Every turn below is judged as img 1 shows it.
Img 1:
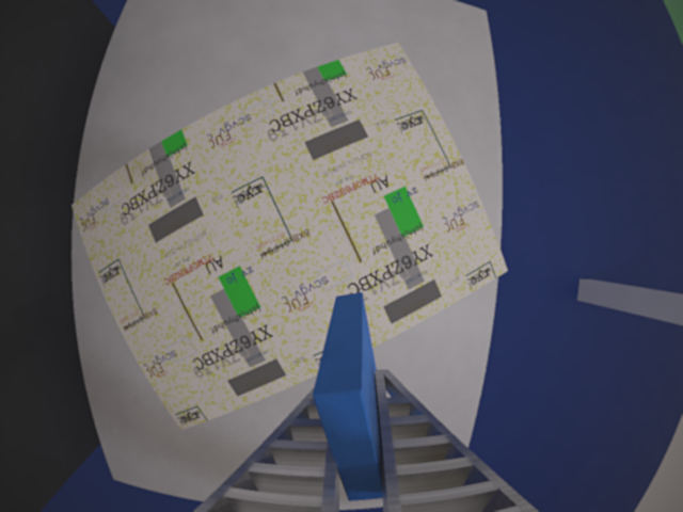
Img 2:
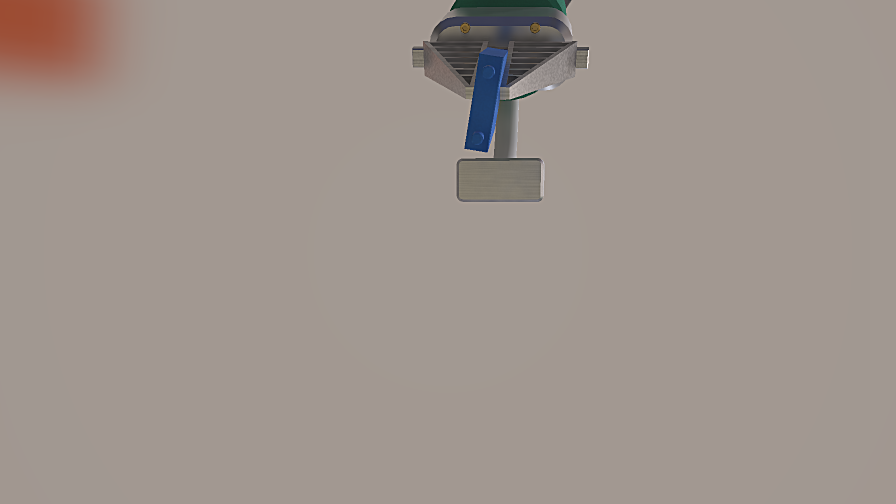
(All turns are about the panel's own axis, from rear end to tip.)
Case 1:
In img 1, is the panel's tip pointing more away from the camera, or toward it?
Away
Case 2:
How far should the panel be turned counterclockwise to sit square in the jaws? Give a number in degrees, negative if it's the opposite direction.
-9
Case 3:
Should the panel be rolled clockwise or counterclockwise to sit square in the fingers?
Clockwise
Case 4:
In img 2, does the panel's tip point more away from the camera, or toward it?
Toward
